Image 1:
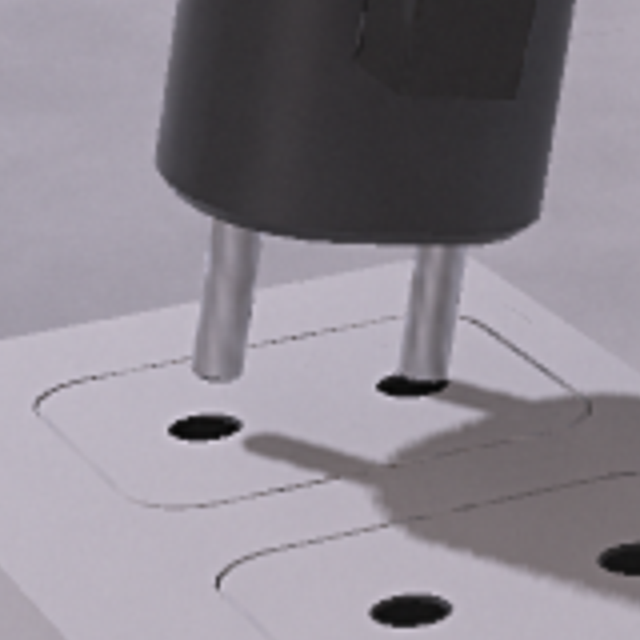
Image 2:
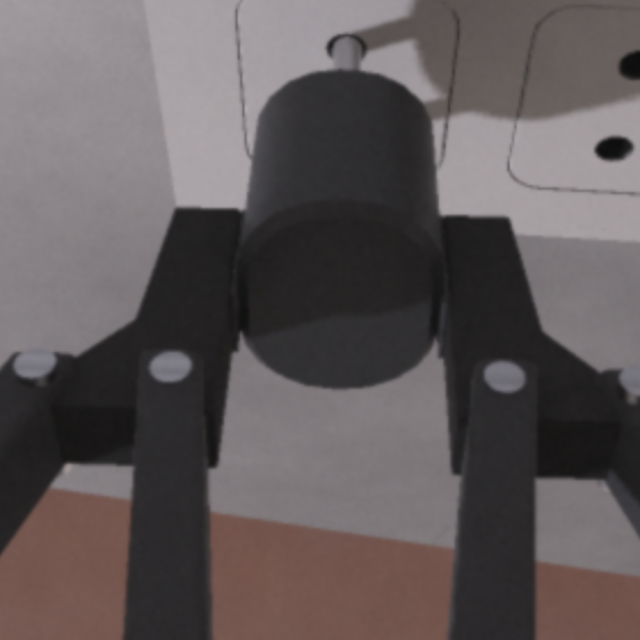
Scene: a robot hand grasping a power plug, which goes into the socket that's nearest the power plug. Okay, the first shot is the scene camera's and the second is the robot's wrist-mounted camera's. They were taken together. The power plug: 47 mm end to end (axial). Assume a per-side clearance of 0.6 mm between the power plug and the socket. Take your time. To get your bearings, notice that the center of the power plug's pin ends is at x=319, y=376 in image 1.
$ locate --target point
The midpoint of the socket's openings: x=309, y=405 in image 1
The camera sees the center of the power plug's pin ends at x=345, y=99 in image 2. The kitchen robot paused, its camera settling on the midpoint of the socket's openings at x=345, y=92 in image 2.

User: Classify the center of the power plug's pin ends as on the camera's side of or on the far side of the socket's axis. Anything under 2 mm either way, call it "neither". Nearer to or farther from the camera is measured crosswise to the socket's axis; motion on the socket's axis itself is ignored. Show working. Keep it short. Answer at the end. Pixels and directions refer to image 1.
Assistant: Image 1: tip at x=319, y=376, socket at x=309, y=405
Image 2: tip at x=345, y=99, socket at x=345, y=92
Let g be the gap along the axis, d the offset away from image 1's camera, and s the offset to the right in image 1
s ≈ 1.0 mm
In image 1 it looks 2.4 mm out along the axis: 0.94 g + 0.35 d = 2.4
In image 2 it looks 0.1 mm across the axis (right is positive): -0.95 d + 0.3 s = 0.1
Solving: g = 2.5 mm, d = 0.2 mm
So: neither

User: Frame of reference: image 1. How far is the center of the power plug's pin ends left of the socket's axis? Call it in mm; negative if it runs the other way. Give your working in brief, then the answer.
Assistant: Tip at x=319, y=376, socket at x=309, y=405
Gap along the axis ≈ 2.5 mm
Pushed straight in, it lands at x=321, y=404
Its miss has a component of 11.6 px right
Scale that way ≈ 11.78 px/mm
Offset = 11.6 / 11.78 = 1.0 mm
So: -1.0

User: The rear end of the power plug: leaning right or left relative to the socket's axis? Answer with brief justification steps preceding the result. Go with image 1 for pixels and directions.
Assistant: Tip at x=319, y=376
20 mm back along its center line: x=354, y=151
If it were straight, that would be at x=304, y=152
The difference has a component of 50.0 px right
At about 11.95 px/mm, that's 50.0 / 11.95 = 4.2 mm
Its rear end leans asin(4.2 / 20) = 12° that way, so its tip points left
So: Right

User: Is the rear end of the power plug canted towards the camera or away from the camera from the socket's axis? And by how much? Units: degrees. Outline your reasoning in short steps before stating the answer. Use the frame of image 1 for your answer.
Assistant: If it were straight, the power plug would be seen about 70° from end-on
It's seen about 72° from end-on
Its rear end leans 72 - 70 = 2° away from the camera, so its tip points towards the camera
So: Away, 2 degrees
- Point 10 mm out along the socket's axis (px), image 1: x=302, y=294
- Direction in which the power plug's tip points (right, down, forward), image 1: [-0.15, 0.96, 0.22]
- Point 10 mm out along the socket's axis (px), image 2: x=341, y=139
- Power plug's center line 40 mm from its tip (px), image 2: x=340, y=272
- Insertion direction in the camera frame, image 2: [0.07, -0.78, 0.63]
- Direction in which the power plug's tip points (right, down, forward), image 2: [0.02, -0.63, 0.77]
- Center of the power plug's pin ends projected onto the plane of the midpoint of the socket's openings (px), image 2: x=346, y=88

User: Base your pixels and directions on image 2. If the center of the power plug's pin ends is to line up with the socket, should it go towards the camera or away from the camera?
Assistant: Away

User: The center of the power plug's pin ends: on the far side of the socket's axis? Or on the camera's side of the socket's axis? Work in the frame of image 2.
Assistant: Camera's side
